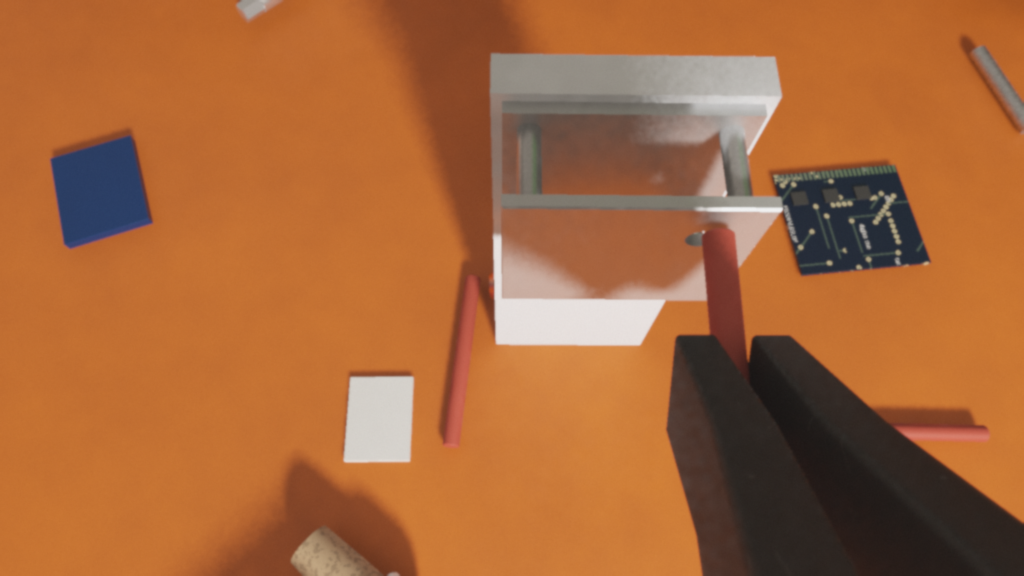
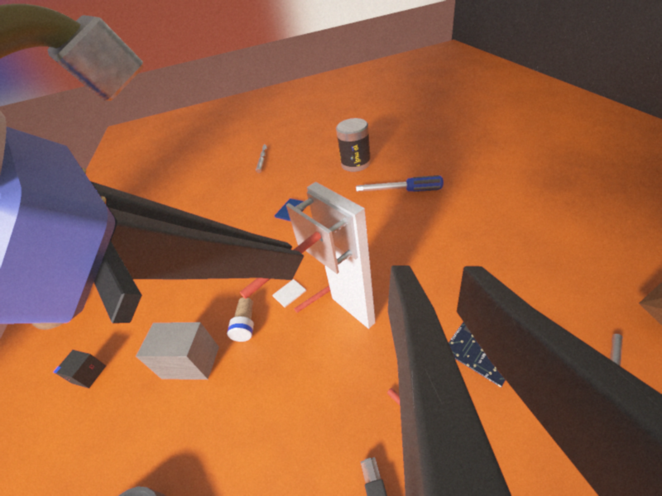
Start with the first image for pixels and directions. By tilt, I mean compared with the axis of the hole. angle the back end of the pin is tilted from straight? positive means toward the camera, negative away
-5°

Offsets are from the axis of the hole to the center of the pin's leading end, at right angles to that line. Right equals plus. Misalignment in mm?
3 mm

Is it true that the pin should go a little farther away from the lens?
Yes

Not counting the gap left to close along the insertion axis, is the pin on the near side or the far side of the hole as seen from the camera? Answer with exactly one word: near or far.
near
